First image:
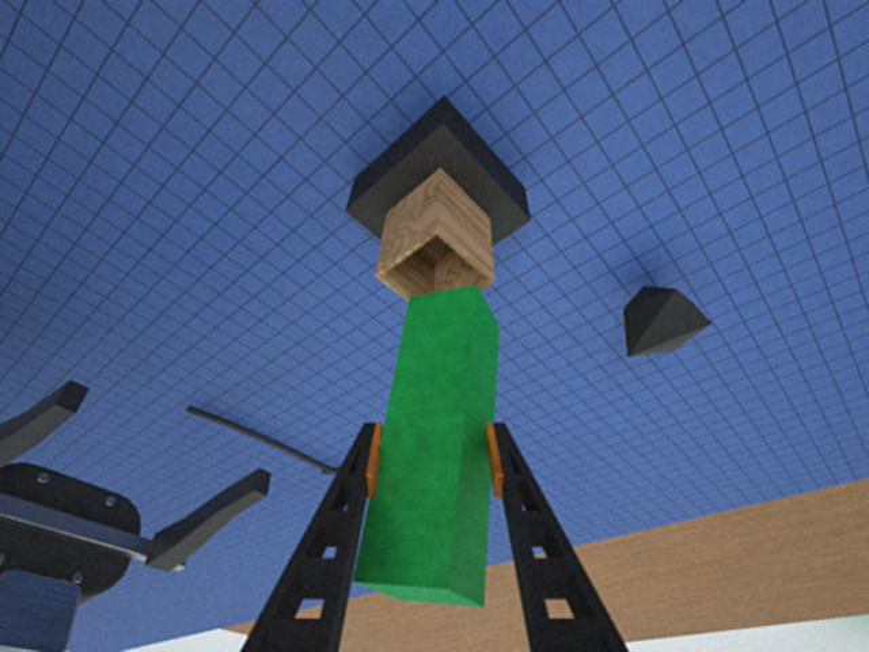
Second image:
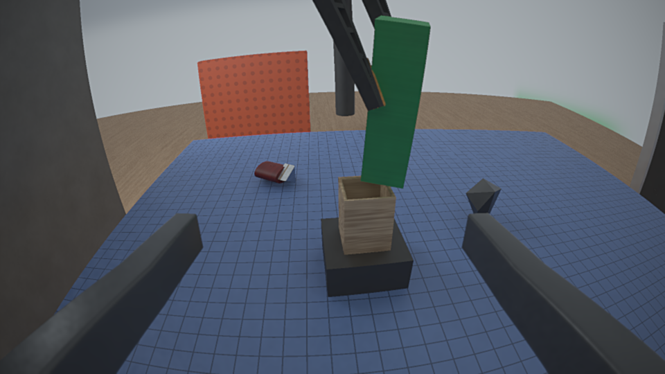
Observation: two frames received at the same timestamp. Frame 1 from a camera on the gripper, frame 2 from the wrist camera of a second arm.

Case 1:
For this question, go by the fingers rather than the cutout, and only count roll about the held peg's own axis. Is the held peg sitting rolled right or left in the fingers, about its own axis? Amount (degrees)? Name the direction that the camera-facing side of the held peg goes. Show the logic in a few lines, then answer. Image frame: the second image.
Across its tip, its midline runs from [364, 169] to [404, 176]
Square in the fingers, that would run from [367, 165] to [402, 181]
So it's rolled about 23° right
Answer: 23° right
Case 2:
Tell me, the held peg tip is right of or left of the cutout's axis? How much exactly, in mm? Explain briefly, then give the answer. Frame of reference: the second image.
Tip at [384, 173], cutout at [365, 186]
Gap along the axis ≈ 9.5 mm
Pushed straight in, it lands at [383, 185]
Its miss has a component of 17.9 px right
Scale that way ≈ 1.44 px/mm
Offset = 17.9 / 1.44 = 12.4 mm
Answer: 12.4 mm right
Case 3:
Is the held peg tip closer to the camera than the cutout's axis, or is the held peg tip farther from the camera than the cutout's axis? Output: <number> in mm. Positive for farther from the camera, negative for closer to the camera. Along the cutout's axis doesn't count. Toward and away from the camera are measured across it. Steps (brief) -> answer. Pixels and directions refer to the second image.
The second image: tip at [384, 173], cutout at [365, 186]
The first image: tip at [455, 312], cutout at [434, 278]
Let g be the gap along the axis, d the offset away from the second image's camera, and s the offset to the right in the second image
s ≈ 12.4 mm
In the second image it looks 9.6 mm out along the axis: 0.88 g + 0.47 d - 0.02 s = 9.6
In the first image it looks 9.0 mm across the axis (right is positive): 0.85 d + 0.52 s = 9.0
Solving: g = 9.6 mm, d = 3.0 mm
Answer: 3.0
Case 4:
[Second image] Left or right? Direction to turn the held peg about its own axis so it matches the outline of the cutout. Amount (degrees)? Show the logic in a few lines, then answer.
Across its tip, its midline runs from [364, 169] to [404, 176]
Matched to the cutout, that would run from [364, 173] to [403, 172]
So it's rolled about 20° left
Answer: 20° right
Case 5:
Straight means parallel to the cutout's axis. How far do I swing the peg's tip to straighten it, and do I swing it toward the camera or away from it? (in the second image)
8°, toward the camera
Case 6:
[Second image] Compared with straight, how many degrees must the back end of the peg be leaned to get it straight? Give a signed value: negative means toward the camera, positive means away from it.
+8°
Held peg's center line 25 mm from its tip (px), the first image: [449, 365]
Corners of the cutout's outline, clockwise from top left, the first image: [383, 276], [437, 236], [486, 281], [433, 315]
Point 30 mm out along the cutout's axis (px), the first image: [432, 333]
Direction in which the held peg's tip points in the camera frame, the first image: [0.12, -0.80, 0.58]
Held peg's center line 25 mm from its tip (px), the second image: [389, 140]
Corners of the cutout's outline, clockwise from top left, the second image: [341, 178], [381, 175], [391, 195], [347, 198]
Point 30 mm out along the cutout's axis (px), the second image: [366, 145]
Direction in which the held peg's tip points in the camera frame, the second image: [-0.03, 0.80, 0.60]
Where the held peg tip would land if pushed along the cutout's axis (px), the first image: [455, 296]
